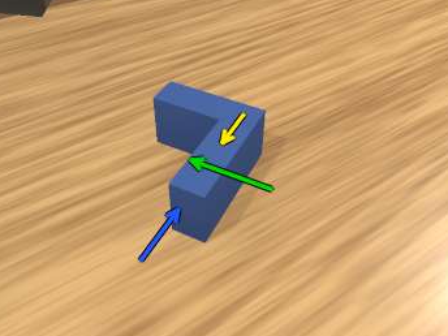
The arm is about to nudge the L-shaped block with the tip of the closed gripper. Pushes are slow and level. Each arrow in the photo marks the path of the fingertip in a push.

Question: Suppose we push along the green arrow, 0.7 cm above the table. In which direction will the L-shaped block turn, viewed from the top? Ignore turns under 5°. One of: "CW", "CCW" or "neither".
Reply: CW
